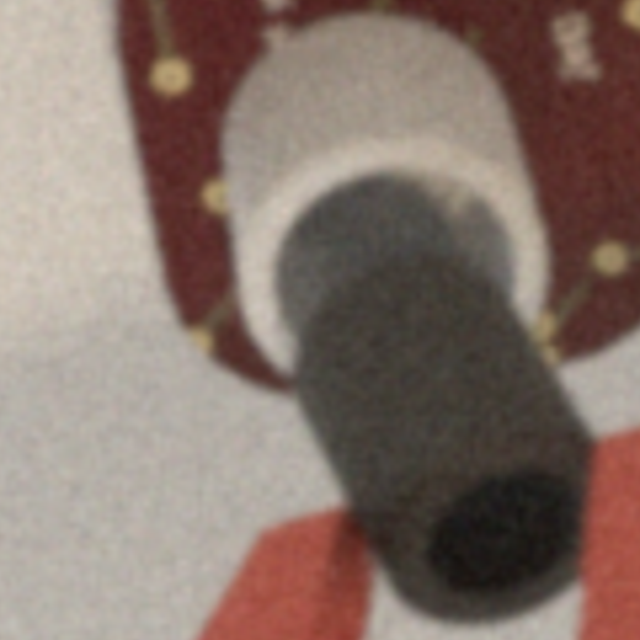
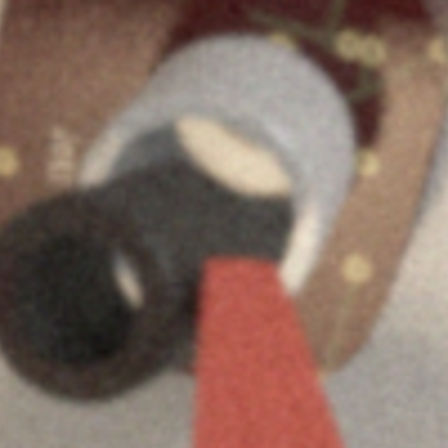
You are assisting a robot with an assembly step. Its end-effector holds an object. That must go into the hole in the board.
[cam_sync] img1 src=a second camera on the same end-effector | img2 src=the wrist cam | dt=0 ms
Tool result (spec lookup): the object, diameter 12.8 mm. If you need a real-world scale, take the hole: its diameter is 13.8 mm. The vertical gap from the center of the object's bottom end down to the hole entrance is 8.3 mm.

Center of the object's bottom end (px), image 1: x=406, y=355
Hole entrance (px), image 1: x=396, y=278
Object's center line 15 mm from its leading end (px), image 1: x=501, y=527
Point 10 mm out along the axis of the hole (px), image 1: x=415, y=372
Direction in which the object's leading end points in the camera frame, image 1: [-0.39, -0.63, 0.67]
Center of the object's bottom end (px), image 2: x=174, y=259
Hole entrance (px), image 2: x=196, y=217
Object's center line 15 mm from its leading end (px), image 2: x=78, y=299
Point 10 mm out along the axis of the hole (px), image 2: x=163, y=265
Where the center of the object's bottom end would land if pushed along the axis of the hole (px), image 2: x=200, y=219
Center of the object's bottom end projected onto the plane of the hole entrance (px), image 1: x=390, y=278

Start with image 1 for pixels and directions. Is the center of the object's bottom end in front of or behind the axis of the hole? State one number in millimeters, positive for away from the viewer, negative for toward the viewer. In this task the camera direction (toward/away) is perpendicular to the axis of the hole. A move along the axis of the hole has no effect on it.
0

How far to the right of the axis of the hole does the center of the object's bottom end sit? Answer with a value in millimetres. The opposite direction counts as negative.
0

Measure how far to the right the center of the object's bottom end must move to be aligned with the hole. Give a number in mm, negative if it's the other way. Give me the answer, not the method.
0

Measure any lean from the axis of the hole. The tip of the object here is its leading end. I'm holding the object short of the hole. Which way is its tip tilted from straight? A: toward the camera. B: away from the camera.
A

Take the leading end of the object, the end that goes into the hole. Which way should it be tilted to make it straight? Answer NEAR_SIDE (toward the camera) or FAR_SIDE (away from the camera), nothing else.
FAR_SIDE

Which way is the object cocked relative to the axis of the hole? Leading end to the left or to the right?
Left

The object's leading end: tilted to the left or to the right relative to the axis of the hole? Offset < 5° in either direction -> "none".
Left
